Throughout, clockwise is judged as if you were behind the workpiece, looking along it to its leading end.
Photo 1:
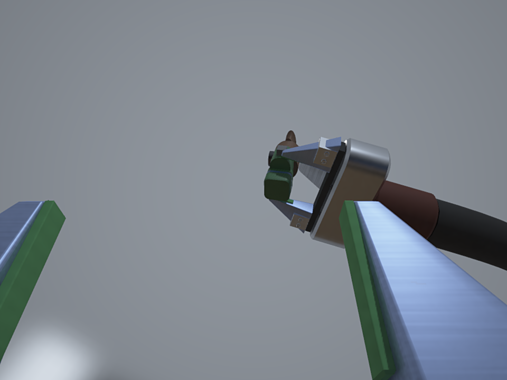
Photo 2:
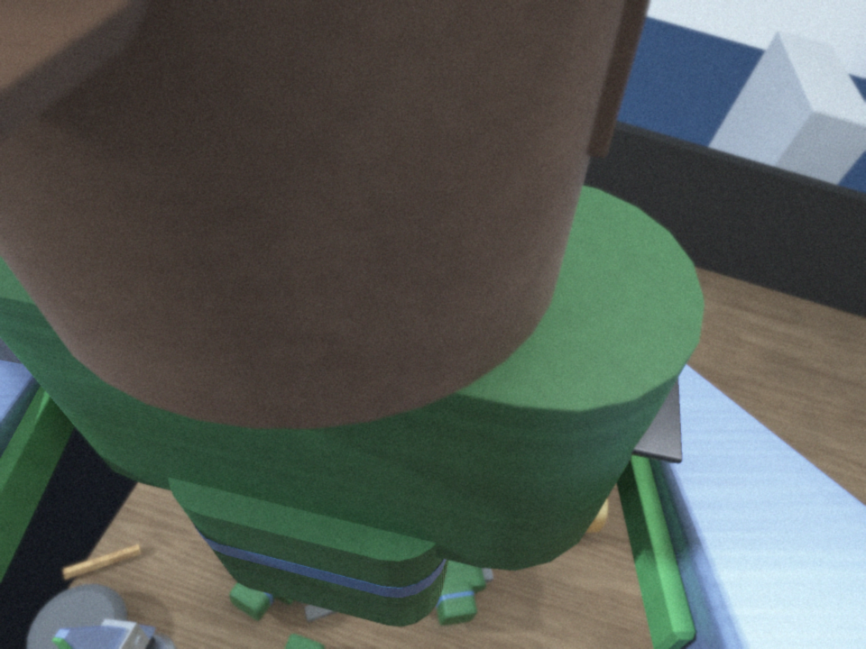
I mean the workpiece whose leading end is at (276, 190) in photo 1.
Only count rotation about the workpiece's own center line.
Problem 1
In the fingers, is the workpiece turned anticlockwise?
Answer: no

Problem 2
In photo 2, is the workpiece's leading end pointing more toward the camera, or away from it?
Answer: away
